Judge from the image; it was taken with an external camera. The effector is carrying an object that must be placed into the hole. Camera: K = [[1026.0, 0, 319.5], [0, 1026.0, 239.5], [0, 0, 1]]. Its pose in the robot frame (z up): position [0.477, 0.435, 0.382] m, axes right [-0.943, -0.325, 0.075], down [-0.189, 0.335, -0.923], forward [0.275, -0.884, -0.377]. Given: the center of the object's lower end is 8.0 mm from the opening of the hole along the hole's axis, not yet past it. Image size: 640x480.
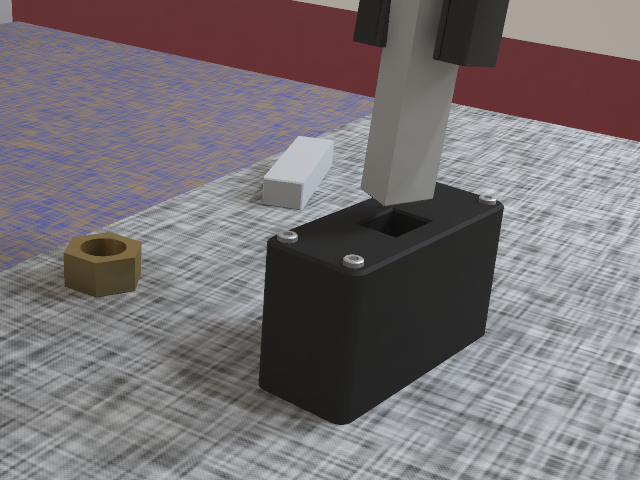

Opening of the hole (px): (394, 221)
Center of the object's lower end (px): (396, 195)
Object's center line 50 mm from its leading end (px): (423, 40)
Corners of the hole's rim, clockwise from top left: (357, 223), (393, 208), (429, 220), (395, 236)
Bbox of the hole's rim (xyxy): [357, 208, 429, 236]
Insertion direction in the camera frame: [-0.08, 0.92, 0.38]
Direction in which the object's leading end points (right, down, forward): [-0.13, 0.89, 0.44]
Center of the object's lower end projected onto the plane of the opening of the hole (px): (393, 219)
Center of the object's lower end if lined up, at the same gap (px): (396, 197)
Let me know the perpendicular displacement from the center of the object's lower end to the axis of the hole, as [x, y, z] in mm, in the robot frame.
[-0.8, 2.4, 0.0]
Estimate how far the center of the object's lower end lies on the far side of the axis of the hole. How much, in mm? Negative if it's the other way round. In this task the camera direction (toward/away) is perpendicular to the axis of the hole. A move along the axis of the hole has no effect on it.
2.5
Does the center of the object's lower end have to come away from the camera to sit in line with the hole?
No
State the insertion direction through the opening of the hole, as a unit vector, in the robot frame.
[0.00, 0.00, -1.00]
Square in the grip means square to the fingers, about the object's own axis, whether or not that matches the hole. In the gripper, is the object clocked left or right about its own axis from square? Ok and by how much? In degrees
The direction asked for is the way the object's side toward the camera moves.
Left, 20 degrees
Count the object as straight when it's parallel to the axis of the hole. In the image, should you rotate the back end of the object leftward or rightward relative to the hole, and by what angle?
Leftward, 3°
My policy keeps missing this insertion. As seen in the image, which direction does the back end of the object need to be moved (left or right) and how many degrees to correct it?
Left, 3 degrees
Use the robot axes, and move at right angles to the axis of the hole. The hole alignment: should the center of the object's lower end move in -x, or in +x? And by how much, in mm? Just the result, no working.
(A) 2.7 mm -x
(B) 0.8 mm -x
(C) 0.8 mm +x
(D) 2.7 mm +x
B
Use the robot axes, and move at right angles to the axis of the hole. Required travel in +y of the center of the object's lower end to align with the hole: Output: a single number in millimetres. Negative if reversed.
2.4
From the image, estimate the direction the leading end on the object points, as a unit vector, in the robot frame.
[0.07, -0.05, -1.00]
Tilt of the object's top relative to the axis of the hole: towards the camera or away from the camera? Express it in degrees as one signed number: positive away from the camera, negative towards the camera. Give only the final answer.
-4
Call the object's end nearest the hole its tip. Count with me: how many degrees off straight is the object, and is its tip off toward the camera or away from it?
4 degrees, away from the camera.
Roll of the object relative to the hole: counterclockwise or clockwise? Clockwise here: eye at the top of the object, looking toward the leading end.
Clockwise
